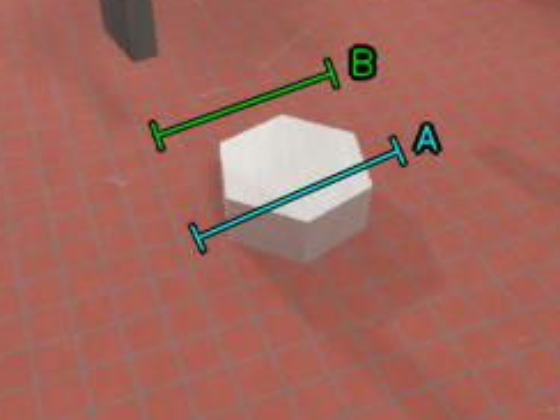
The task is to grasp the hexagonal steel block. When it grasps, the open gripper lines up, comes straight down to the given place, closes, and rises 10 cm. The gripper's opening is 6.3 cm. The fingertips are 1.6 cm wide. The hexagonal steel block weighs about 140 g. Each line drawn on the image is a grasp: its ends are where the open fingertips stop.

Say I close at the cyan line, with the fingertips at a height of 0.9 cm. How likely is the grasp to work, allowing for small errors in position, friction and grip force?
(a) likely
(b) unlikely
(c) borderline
a
